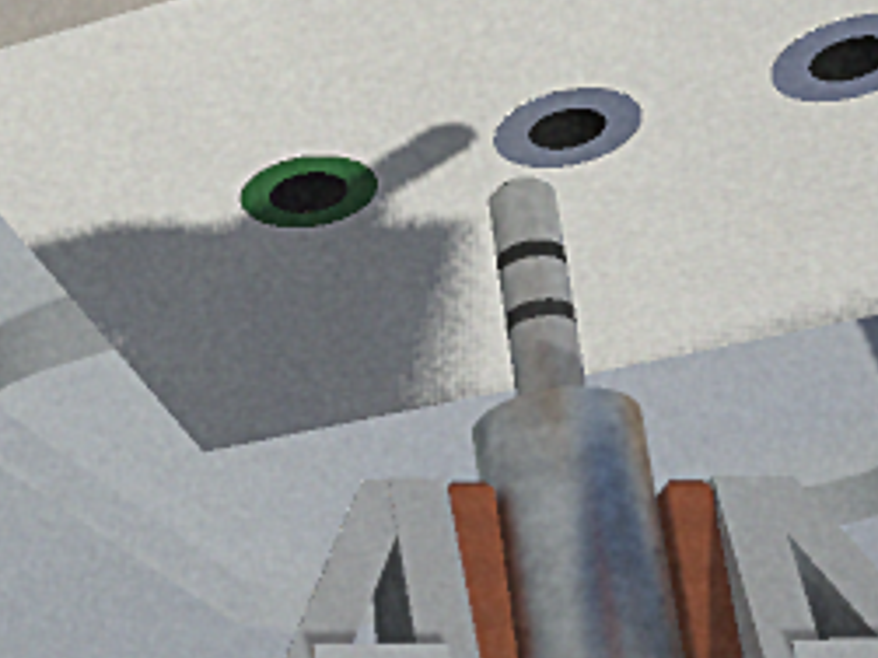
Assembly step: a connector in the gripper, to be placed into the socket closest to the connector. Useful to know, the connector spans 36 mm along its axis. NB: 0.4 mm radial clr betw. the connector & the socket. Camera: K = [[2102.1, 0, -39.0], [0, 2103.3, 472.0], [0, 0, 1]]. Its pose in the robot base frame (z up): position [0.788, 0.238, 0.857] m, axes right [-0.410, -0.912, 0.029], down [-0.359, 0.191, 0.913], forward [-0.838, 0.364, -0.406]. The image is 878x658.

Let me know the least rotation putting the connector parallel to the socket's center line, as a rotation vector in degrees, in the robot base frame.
[0, -1, 0]
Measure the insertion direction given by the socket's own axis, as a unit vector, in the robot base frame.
[0.00, 0.00, -1.00]
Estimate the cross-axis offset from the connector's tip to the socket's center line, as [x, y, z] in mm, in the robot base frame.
[-4.3, -2.5, 0.0]
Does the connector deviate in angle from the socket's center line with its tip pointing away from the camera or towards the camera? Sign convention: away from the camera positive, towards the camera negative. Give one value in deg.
1
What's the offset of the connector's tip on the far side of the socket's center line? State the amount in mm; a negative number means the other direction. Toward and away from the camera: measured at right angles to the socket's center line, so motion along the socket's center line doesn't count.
-4.0
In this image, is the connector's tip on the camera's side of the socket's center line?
yes
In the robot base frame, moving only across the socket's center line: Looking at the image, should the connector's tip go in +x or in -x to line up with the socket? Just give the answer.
-x
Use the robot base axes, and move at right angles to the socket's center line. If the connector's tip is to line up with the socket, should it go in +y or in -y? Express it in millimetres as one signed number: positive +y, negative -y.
-2.5
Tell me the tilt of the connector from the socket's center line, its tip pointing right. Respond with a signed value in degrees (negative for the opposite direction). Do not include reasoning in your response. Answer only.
0
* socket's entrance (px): (567, 128)
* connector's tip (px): (520, 189)
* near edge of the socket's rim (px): (564, 108)
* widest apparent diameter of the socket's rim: 79 px
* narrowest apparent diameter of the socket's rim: 39 px
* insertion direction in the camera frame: [-0.03, -0.91, 0.41]
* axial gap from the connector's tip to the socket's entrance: 5.6 mm
